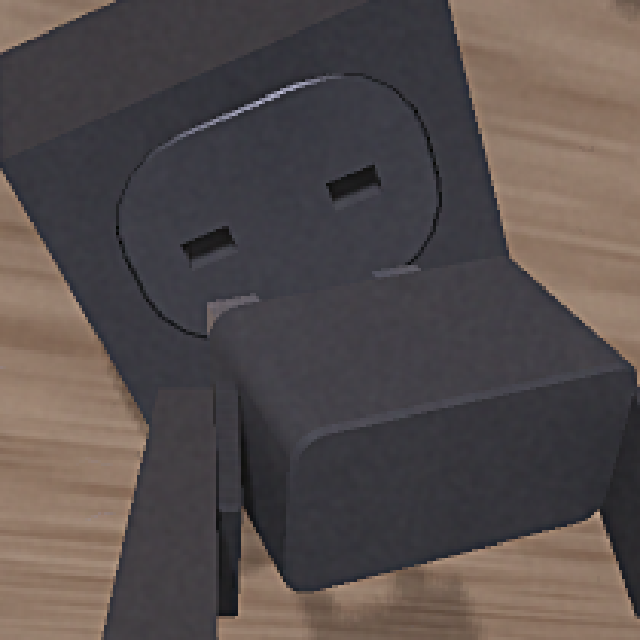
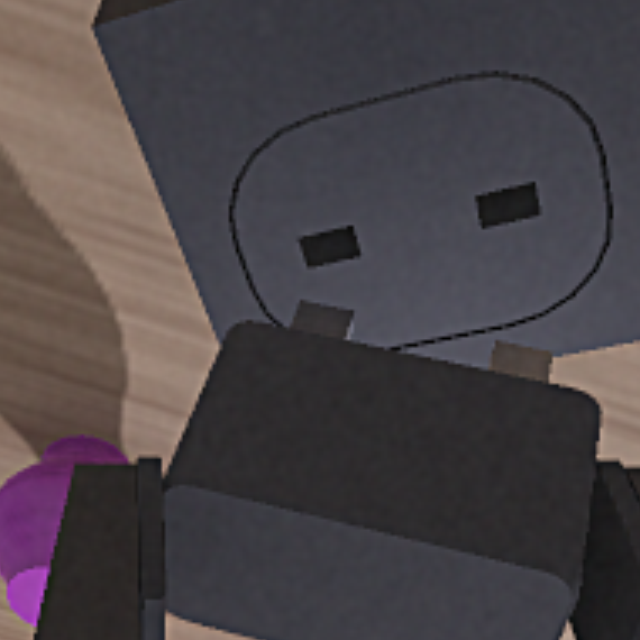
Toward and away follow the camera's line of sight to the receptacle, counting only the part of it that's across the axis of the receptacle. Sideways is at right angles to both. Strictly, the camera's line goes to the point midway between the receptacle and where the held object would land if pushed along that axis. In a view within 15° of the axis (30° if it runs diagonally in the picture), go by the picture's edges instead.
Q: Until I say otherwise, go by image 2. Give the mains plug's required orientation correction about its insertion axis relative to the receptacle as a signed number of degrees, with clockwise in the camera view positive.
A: -21°

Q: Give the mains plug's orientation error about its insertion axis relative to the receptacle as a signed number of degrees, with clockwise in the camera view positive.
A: 21°

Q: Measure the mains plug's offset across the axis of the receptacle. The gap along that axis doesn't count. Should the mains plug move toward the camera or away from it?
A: toward

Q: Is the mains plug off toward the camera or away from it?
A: away

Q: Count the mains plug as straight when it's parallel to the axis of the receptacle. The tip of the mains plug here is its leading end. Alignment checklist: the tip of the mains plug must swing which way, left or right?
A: left

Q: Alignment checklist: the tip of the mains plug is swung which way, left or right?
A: right
